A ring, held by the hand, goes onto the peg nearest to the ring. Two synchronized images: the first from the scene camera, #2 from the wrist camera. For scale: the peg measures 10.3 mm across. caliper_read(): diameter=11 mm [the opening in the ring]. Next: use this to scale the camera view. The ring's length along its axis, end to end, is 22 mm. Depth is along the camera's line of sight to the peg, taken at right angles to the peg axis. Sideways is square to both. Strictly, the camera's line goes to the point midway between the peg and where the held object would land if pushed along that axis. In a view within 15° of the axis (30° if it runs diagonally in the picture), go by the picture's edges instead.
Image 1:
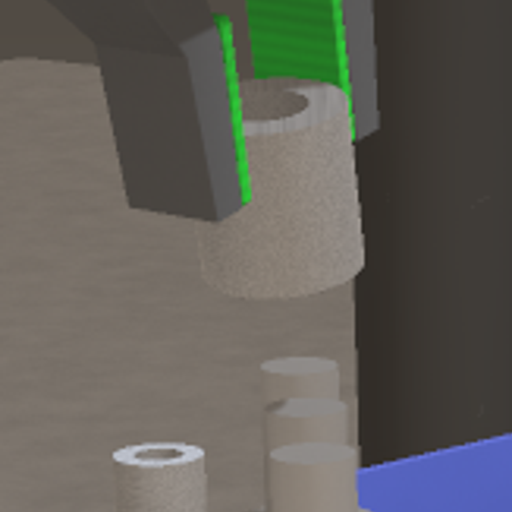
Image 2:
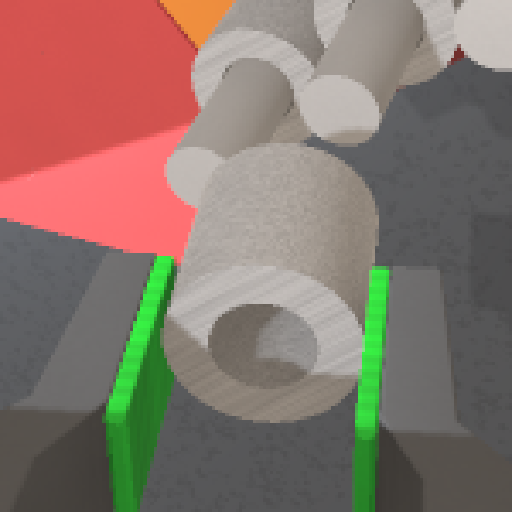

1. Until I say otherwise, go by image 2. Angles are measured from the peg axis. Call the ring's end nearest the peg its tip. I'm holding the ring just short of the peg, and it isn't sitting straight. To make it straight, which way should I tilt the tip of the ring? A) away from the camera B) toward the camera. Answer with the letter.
B
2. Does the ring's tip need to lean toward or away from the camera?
It needs to lean toward the camera.
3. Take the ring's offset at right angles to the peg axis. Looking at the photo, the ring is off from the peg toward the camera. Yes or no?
No
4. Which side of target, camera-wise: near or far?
Far.
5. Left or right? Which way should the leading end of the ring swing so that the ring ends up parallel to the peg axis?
Right
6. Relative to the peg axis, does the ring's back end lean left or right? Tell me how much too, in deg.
9.7° right
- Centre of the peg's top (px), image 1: [305, 407]
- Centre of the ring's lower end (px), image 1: [284, 268]
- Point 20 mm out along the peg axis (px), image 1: [300, 252]
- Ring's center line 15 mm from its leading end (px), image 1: [270, 157]
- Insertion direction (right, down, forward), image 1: [-0.02, 0.97, 0.26]
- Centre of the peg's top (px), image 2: [339, 110]
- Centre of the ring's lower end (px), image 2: [288, 217]
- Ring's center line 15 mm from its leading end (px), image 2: [272, 302]
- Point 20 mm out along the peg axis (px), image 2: [287, 209]
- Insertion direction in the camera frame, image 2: [0.27, -0.52, 0.81]
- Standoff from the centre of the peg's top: 17 mm
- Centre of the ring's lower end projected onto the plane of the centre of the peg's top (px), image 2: [333, 131]
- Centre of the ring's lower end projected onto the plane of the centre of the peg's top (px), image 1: [288, 402]
